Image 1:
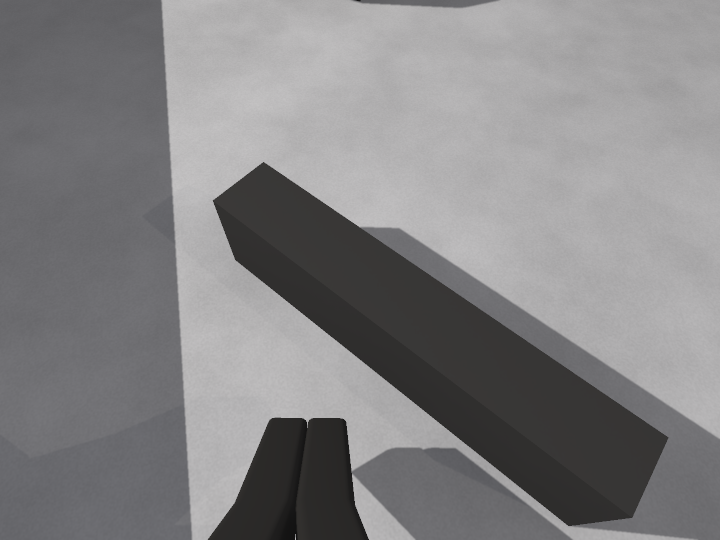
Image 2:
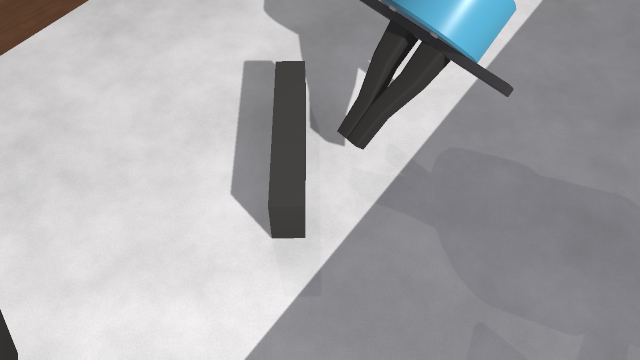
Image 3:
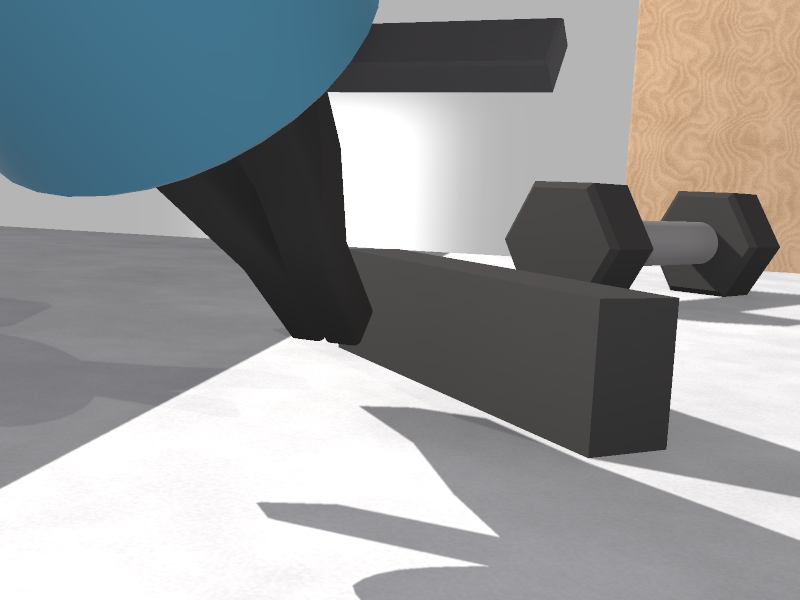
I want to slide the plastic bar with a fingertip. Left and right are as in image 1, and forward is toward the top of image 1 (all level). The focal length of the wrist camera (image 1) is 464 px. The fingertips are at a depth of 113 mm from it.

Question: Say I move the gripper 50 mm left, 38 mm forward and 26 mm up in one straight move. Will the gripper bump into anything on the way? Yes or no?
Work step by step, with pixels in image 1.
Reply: Path of the gripper's tip: (307, 438) to (98, 248)
Height above the table: 18 mm to 44 mm
Nothing is in the way.
Answer: No

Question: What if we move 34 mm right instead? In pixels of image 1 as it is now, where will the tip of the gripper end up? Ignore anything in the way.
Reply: (448, 438)
